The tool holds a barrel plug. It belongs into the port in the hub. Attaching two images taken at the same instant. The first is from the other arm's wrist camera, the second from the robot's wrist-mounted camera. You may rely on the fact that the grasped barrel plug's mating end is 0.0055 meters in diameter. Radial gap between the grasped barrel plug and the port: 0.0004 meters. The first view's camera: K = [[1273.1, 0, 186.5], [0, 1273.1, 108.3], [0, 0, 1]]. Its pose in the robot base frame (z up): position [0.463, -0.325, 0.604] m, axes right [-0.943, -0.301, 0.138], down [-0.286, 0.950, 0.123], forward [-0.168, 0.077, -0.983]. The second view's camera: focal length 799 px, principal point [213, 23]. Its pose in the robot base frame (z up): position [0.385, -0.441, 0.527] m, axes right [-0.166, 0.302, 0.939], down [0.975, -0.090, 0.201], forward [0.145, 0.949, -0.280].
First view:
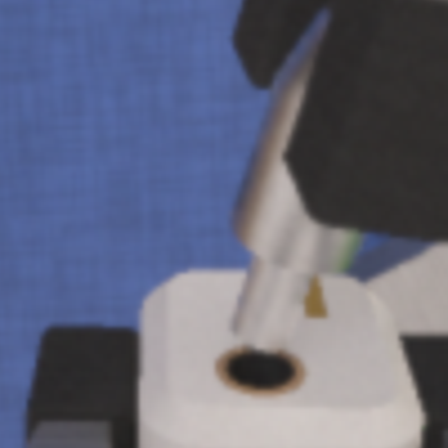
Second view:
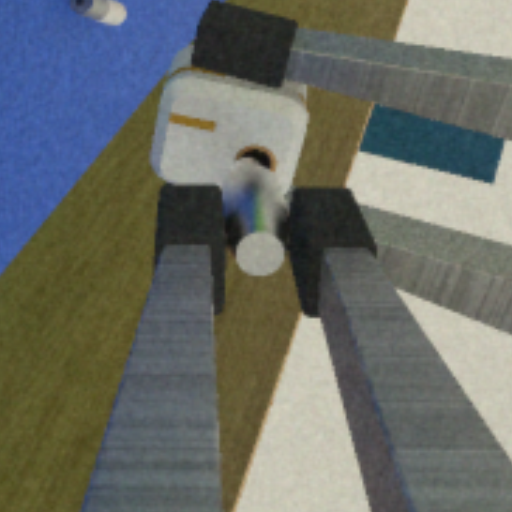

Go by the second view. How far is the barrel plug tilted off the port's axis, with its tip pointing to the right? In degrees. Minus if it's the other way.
-6
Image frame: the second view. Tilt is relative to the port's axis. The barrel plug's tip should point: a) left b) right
b
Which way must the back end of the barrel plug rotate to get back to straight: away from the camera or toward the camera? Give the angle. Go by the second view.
Away from the camera, 12°
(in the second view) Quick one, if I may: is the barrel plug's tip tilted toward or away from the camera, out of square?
Away
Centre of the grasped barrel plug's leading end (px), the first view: [257, 338]
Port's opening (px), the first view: [260, 370]
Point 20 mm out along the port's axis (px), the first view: [274, 162]
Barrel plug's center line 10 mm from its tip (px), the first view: [289, 245]
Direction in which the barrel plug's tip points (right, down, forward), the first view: [-0.26, 0.87, 0.42]
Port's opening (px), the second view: [255, 163]
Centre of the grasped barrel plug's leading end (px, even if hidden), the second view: [246, 169]
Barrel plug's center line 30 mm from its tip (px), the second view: [259, 248]
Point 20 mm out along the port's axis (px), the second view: [250, 231]
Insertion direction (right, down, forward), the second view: [0.09, -0.42, 0.90]
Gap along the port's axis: 2.2 mm
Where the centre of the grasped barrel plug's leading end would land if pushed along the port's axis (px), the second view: [246, 162]
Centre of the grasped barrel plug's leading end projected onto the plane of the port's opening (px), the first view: [255, 359]
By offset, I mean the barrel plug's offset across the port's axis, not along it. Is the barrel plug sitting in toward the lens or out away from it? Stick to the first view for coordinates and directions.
out
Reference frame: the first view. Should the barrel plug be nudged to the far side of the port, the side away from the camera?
No
